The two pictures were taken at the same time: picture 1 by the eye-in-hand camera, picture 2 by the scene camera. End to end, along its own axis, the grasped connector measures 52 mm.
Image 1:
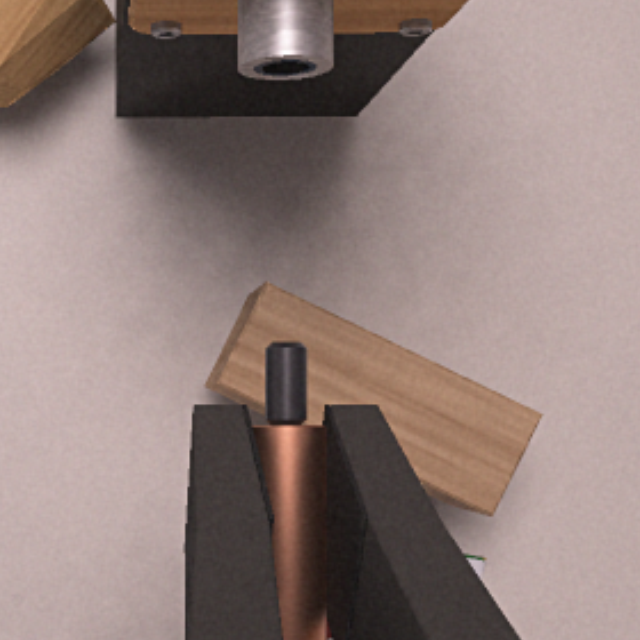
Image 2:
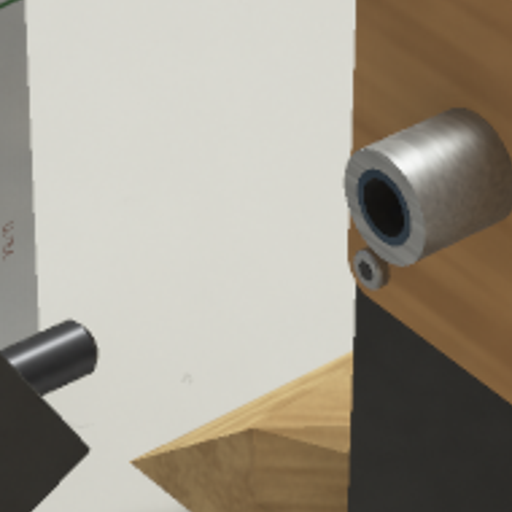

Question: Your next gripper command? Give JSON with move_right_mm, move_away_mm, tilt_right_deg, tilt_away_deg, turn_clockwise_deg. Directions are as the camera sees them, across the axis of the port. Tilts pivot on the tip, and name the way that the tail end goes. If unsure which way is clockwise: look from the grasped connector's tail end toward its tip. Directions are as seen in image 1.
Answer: {"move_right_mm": -0.1, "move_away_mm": 0.4, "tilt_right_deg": 0, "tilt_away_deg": 0, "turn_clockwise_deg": 0}
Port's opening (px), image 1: [285, 67]
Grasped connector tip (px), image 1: [286, 342]
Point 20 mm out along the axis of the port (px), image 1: [285, 219]
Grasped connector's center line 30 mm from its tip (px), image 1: [285, 569]
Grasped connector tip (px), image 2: [86, 343]
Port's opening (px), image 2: [383, 207]
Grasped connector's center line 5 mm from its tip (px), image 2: [41, 363]
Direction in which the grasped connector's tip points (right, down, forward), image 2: [0.78, -0.36, 0.50]
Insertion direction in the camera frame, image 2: [0.78, -0.37, 0.50]
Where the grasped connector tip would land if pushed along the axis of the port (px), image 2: [384, 205]
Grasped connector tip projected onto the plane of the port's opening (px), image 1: [286, 67]
